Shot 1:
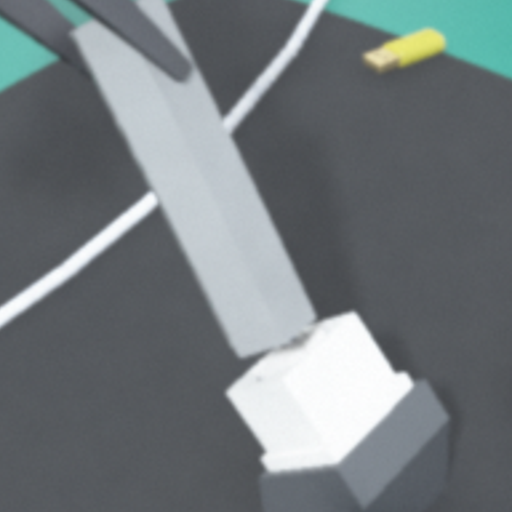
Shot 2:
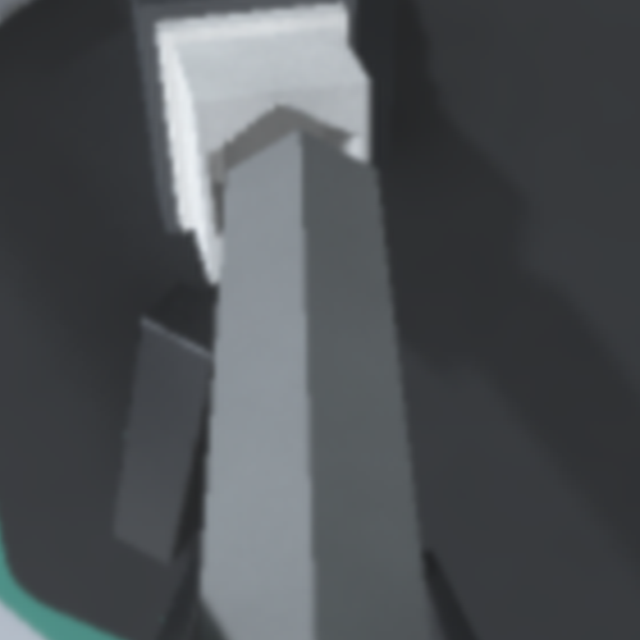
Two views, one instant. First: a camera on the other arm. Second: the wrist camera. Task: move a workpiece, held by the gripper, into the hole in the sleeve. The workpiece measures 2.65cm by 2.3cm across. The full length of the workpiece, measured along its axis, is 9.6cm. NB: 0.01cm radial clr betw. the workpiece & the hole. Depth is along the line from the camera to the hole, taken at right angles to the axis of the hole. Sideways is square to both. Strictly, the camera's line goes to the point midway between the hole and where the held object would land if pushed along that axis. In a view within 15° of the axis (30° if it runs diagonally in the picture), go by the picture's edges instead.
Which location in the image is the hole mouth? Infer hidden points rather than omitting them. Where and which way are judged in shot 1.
[289, 352]
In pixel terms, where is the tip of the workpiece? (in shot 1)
[272, 331]
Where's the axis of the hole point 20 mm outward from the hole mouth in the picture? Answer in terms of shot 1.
[249, 293]
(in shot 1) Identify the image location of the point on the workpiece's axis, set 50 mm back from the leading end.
[192, 169]
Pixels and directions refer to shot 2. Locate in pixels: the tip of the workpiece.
[302, 209]
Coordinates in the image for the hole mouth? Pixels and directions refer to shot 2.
[285, 187]
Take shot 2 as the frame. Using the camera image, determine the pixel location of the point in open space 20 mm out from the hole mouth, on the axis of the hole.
[312, 251]
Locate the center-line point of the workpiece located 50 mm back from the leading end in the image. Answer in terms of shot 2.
[308, 419]
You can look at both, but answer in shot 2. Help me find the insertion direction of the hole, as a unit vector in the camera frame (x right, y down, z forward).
[-0.22, -0.72, 0.66]
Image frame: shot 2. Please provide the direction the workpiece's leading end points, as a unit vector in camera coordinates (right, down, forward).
[-0.03, -0.76, 0.65]
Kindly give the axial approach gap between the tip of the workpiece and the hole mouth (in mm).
7.5 mm
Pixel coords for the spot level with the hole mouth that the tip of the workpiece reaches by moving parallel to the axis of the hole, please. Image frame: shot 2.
[292, 186]
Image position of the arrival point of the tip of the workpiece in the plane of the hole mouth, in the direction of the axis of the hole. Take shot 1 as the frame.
[287, 353]
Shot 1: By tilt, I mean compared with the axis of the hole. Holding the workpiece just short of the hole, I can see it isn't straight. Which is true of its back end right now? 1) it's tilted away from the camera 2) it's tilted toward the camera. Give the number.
2
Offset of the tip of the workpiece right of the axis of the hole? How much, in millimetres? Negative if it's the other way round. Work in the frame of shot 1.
-0.6
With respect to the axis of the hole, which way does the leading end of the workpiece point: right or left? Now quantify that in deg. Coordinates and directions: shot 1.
left, 8°
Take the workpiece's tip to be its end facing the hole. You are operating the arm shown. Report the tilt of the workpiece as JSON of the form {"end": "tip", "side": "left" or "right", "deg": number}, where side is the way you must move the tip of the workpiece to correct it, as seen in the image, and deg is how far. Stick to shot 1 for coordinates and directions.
{"end": "tip", "side": "right", "deg": 8}
